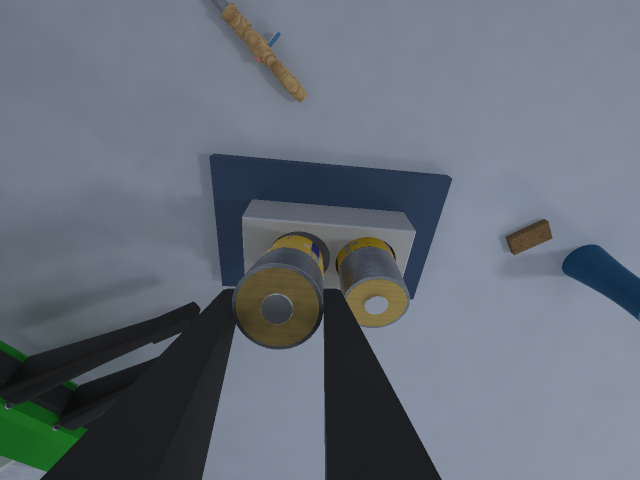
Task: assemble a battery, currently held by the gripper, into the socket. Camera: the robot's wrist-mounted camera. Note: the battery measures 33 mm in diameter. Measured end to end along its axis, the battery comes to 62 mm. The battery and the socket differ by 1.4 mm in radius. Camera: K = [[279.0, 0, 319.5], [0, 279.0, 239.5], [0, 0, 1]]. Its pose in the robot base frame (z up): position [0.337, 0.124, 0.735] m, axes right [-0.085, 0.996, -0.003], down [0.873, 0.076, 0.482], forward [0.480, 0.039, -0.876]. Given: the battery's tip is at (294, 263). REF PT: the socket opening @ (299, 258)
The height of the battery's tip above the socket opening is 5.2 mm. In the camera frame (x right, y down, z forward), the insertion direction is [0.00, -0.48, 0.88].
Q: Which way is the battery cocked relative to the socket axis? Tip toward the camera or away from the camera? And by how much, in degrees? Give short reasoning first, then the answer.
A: If it were straight, the battery would be seen about 34° from end-on
It's seen about 16° from end-on
Its back end leans 34 - 16 = 18° toward the camera, so its tip points away from the camera
Answer: Away, 18°
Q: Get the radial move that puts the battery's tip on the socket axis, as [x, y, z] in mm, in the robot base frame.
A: [-0.3, 2.6, 0.0]
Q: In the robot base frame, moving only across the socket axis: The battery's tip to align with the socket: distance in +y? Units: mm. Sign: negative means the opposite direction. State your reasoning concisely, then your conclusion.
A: Move right ≈ 2.6 mm, along [0.07, 1.00, 0.00]
Move away from the camera ≈ -0.5 mm, along [1.00, -0.07, 0.00]
y: 2.6 × 1.0 + -0.5 × -0.07 = 2.6 mm
Answer: 2.6
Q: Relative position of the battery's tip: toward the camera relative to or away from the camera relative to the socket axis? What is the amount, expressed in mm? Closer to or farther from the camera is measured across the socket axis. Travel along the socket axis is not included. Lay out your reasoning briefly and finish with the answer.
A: Tip at (294, 263), socket at (299, 258)
Gap along the axis ≈ 5.2 mm
Pushed straight in, it lands at (295, 258)
Its miss has a component of 0.7 px away from the camera
Scale that way ≈ 1.43 px/mm
Offset = 0.7 / 1.43 = 0.5 mm
Answer: Away, 0.5 mm
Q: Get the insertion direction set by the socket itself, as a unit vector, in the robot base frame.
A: [0.00, 0.00, -1.00]
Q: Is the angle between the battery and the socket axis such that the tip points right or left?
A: Right
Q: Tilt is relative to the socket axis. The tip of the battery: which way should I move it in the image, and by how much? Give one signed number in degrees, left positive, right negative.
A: 3°
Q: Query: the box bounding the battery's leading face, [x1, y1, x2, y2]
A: [265, 235, 323, 291]
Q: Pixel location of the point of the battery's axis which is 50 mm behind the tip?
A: (281, 296)
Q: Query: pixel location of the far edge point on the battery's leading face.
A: (290, 290)
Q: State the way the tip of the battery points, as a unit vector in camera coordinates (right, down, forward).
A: [0.01, -0.18, 0.98]
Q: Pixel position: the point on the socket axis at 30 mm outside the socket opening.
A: (295, 291)
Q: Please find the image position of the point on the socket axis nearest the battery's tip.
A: (299, 263)
